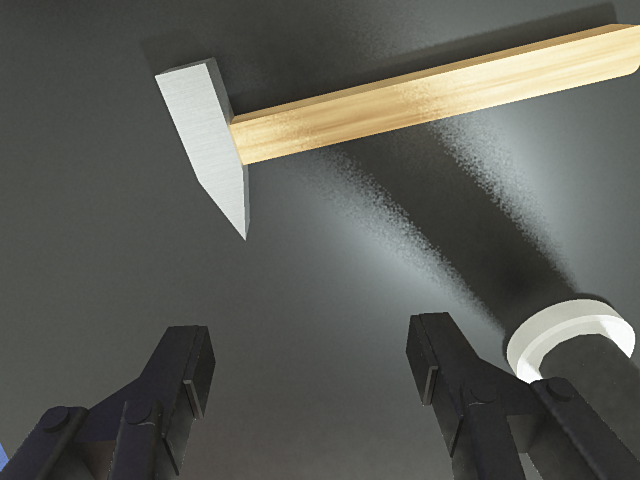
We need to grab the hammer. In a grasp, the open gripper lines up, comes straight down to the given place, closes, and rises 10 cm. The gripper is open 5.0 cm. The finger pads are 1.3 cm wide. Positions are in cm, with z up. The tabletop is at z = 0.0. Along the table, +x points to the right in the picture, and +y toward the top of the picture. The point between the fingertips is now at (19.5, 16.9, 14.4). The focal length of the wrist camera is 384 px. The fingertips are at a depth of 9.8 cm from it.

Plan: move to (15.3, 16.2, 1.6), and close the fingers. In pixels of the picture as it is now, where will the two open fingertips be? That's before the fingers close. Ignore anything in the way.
(180, 179) and (272, 176)

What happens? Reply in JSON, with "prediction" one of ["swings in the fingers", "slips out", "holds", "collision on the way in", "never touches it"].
{"prediction": "holds"}
